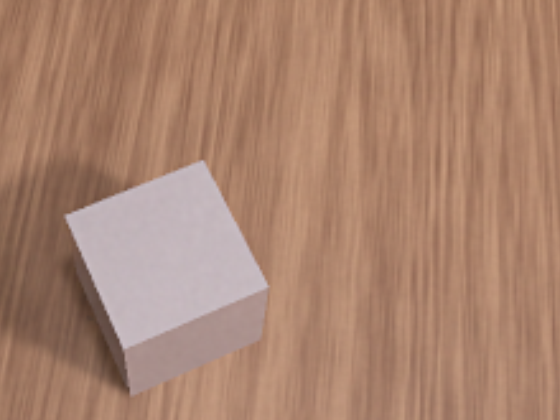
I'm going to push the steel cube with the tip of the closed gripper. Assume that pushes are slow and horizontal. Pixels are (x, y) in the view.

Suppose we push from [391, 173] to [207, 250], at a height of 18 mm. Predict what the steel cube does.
It slides along with almost no turn.
